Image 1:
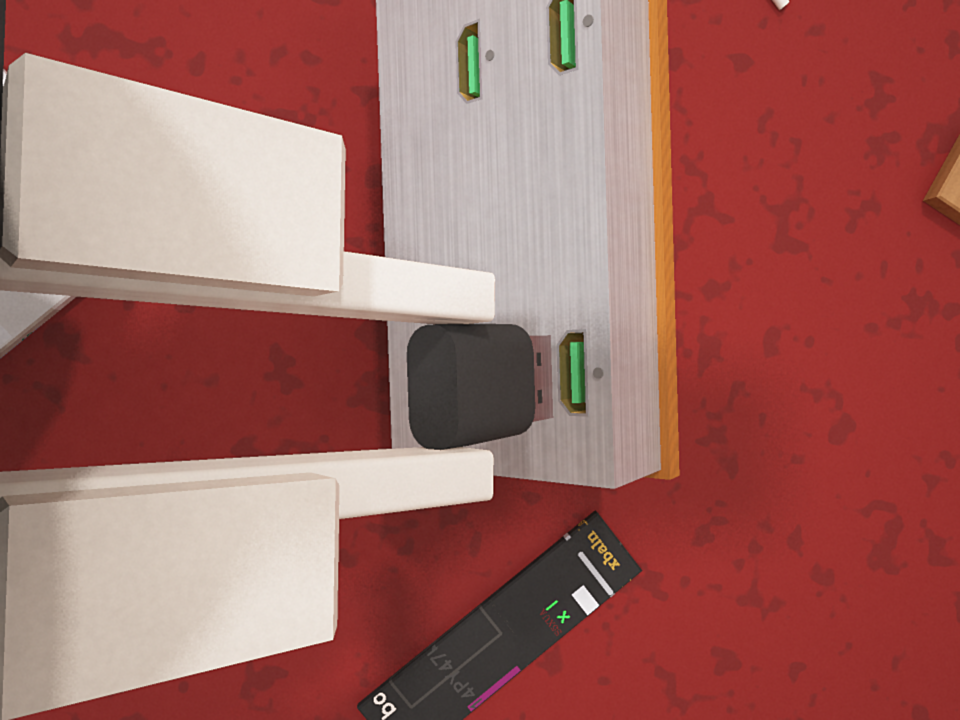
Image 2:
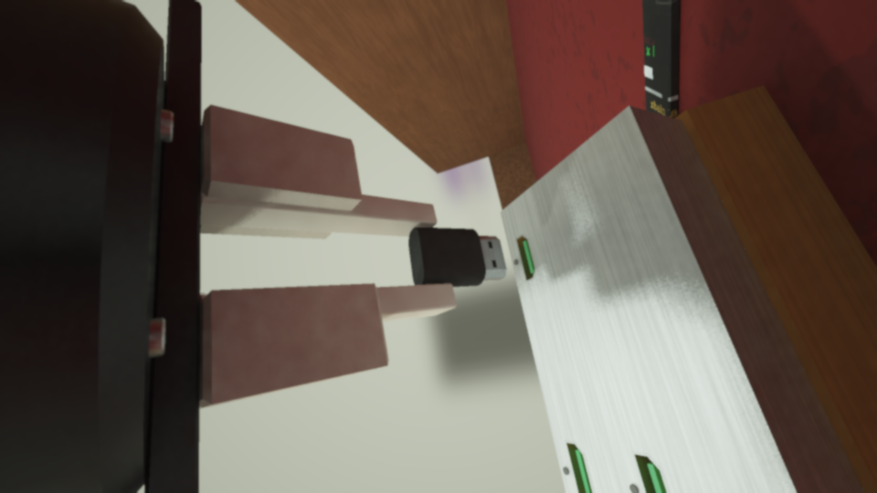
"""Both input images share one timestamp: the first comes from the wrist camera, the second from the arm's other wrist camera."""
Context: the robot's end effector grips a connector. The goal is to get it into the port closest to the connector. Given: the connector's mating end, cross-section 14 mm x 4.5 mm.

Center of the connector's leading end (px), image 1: [541, 376]
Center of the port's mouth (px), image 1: [572, 372]
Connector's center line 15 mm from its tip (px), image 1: [489, 381]
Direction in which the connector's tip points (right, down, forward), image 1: [0.60, -0.03, 0.80]
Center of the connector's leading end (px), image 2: [499, 256]
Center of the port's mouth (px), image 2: [526, 256]
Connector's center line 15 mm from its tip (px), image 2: [458, 257]
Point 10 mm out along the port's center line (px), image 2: [501, 256]
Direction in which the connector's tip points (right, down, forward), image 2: [0.91, 0.01, 0.42]
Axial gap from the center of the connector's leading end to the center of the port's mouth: 10.5 mm
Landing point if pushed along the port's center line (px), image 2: [526, 256]
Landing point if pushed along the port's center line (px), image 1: [572, 373]
